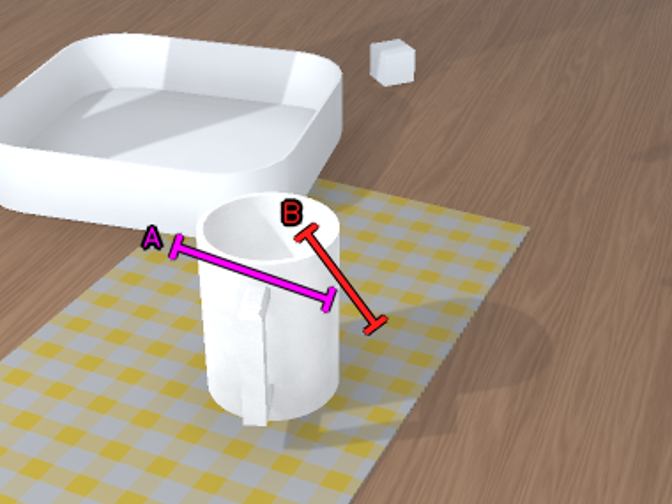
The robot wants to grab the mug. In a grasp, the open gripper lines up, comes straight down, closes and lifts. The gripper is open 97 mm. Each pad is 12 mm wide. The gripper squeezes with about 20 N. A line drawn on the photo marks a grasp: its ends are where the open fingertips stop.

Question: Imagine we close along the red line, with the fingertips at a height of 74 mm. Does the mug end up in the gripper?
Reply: No
